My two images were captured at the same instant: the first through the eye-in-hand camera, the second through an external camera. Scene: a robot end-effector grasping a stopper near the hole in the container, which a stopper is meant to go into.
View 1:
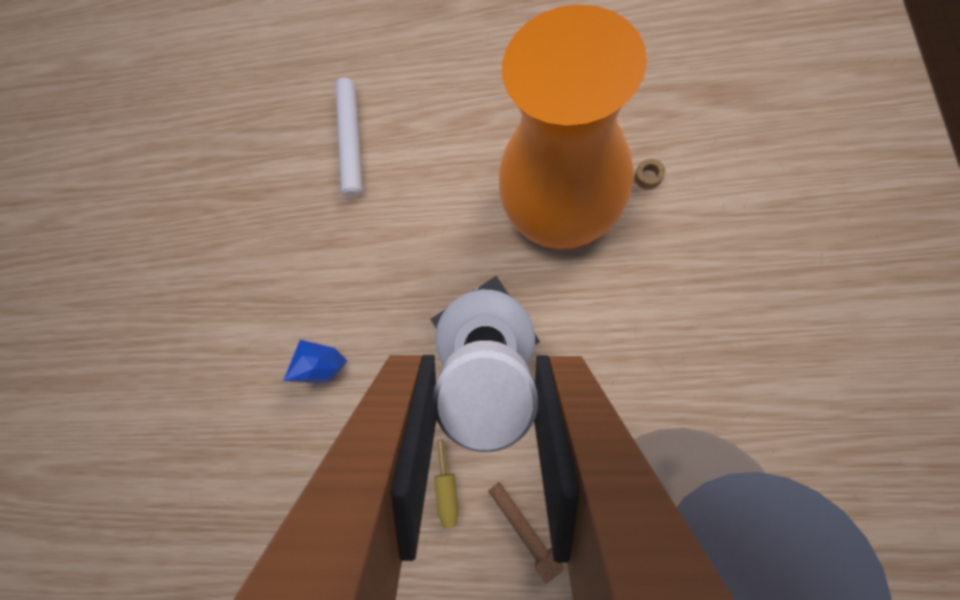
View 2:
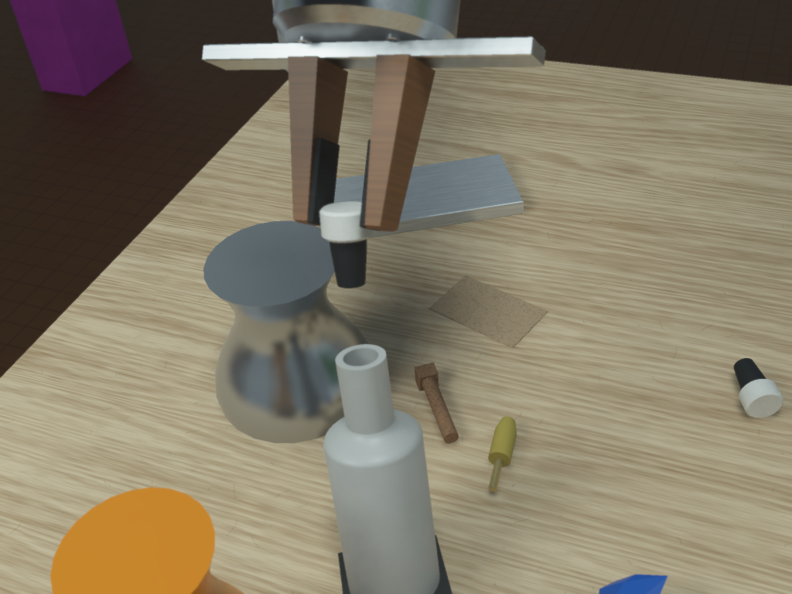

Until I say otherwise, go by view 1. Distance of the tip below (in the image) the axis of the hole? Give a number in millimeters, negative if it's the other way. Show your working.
Tip at (485, 363), hole at (485, 347)
Gap along the axis ≈ 29.8 mm
Pushed straight in, it lands at (485, 351)
Its miss has a component of 3.4 px toward the bottom of the picture
Scale that way ≈ 3.27 px/mm
Offset = 3.4 / 3.27 = 1.0 mm
Answer: +1.0

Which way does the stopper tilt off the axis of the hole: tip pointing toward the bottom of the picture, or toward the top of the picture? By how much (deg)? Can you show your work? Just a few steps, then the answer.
Tip at (485, 363)
20 mm back along its center line: (485, 389)
If it were straight, that would be at (485, 376)
The difference has a component of 13.4 px toward the bottom of the picture
At about 5.26 px/mm, that's 13.4 / 5.26 = 2.5 mm
Its back end leans asin(2.5 / 20) = 7° that way, so its tip points toward the top of the picture
Answer: 7 degrees up

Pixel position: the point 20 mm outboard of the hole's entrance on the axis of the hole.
(485, 354)

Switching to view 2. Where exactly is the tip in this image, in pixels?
(351, 283)

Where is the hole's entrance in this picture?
(360, 356)

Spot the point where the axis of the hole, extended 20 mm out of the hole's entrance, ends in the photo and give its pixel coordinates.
(353, 309)

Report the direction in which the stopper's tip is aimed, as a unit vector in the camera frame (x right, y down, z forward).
[0.05, 0.94, 0.33]

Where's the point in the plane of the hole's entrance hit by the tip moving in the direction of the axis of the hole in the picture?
(362, 355)

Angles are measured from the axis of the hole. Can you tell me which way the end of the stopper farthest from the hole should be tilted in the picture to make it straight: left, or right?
Left

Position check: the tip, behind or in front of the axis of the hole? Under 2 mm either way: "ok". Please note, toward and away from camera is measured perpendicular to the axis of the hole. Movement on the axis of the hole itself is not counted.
ok

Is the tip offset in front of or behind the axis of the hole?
behind
